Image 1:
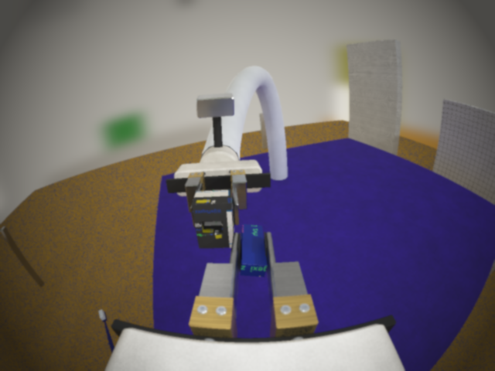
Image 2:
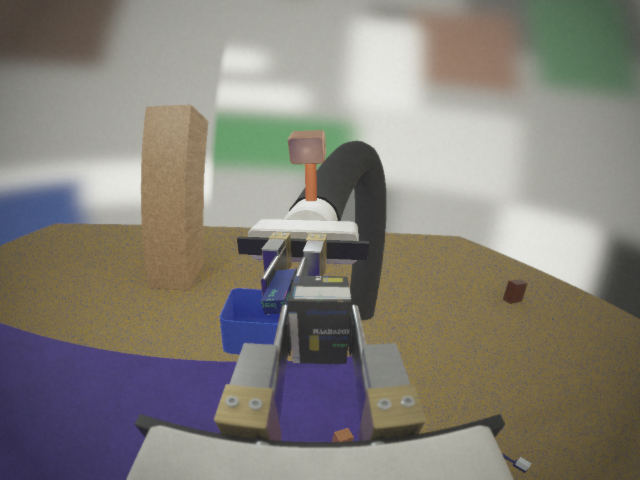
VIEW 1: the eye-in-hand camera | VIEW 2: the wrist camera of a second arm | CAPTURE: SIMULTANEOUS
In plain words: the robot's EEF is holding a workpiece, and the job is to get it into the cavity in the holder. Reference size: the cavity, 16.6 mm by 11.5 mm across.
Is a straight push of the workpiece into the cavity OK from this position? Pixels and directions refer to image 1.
No. Swing the workpiece's back end 4 degrees right, pivoting on its tip. Turn it 8 degrees counterclockwise, as seen from its back end. Shift the workpiece 32.6 mm left and 0.6 mm closer to the camera. Then guide it straight in.
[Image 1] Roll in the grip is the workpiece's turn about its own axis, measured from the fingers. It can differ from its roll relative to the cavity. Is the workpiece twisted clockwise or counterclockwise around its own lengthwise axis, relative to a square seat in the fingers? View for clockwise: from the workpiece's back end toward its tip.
clockwise
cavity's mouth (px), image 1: x=211, y=228
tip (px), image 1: x=251, y=230
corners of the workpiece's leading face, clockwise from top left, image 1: x=242, y=223, x=262, y=225, x=260, y=236, x=241, y=234
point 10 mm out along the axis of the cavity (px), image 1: x=210, y=235
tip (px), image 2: x=273, y=307
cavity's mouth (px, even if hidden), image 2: x=324, y=307
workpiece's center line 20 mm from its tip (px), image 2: x=280, y=292
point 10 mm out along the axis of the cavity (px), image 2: x=324, y=299
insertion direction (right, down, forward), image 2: [-0.03, 0.33, -0.94]
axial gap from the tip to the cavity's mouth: 2.2 mm
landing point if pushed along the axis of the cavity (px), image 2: x=273, y=309
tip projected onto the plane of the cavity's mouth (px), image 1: x=251, y=228
